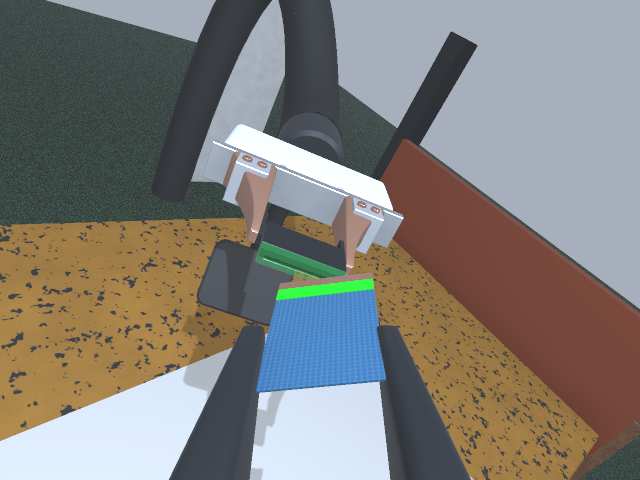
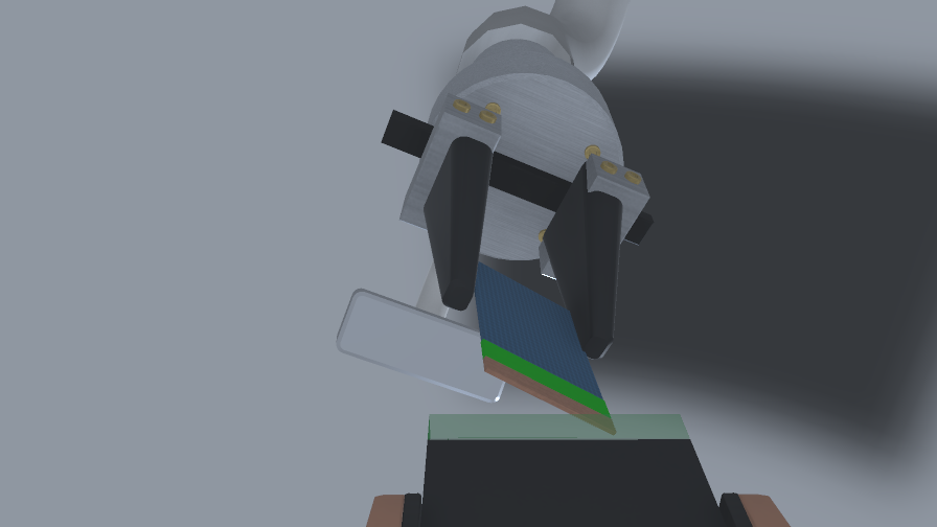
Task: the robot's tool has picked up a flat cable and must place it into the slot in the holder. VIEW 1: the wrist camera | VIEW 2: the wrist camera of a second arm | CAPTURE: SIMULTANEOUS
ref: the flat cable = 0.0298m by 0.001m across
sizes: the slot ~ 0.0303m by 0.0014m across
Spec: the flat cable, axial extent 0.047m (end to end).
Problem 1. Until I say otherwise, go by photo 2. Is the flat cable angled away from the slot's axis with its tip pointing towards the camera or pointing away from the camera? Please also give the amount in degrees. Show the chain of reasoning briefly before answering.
Tip at [552, 402]
30 mm back along its center line: [530, 321]
If it were straight, that would be at [538, 318]
The difference has a component of 1.5 px away from the camera
At about 3.75 px/mm, that's 1.5 / 3.75 = 0.4 mm
Its back end leans asin(0.4 / 30) = 1° that way, so its tip points towards the camera
Answer: towards, 1°

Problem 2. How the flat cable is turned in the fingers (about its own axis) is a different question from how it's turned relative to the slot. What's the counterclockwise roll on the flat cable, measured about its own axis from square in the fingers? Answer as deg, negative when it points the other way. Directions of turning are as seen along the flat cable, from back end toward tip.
9

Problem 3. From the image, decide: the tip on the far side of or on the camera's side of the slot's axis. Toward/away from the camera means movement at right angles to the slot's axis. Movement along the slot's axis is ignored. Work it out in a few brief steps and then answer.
Photo 2: tip at [552, 402], slot at [553, 432]
Photo 1: tip at [325, 279], slot at [301, 270]
Let g be the gap along the axis, d the offset away from photo 2's camera, and s the offset to the right in photo 2
s ≈ 0.7 mm
In photo 2 it looks 5.3 mm out along the axis: 0.66 g - 0.75 d = 5.3
In photo 1 it looks 7.9 mm across the axis (right is positive): 0.48 d + 0.88 s = 7.9
Solving: g = 25.3 mm, d = 15.2 mm
Answer: far side

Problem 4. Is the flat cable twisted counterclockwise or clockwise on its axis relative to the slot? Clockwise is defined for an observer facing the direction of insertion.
counterclockwise

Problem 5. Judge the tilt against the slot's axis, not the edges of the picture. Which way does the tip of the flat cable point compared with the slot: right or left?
Right
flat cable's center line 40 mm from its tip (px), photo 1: [320, 363]
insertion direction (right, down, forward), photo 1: [0.00, -0.46, 0.89]
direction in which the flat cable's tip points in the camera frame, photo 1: [0.04, -0.42, 0.91]
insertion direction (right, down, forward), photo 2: [0.00, 0.46, -0.89]
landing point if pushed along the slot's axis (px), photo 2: [570, 507]
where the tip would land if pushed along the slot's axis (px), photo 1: [324, 242]
